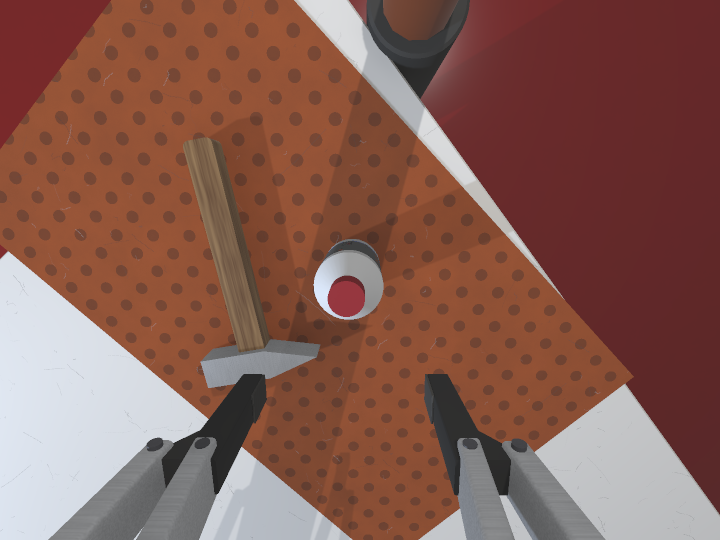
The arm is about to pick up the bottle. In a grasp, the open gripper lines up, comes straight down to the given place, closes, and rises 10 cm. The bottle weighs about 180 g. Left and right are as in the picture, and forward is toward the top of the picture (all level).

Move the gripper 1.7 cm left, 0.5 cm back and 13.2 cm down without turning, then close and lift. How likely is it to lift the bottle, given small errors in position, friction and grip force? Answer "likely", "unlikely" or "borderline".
borderline

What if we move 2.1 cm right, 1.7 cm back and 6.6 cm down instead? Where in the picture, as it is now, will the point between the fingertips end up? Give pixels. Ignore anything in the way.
(383, 355)

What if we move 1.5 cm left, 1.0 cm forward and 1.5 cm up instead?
(305, 384)

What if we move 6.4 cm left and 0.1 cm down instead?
(204, 384)

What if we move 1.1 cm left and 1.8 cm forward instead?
(319, 349)

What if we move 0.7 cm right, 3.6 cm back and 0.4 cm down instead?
(361, 449)

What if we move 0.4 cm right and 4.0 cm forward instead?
(353, 300)

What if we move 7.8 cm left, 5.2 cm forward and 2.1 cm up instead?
(124, 285)

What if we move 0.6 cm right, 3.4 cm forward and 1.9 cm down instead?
(359, 301)
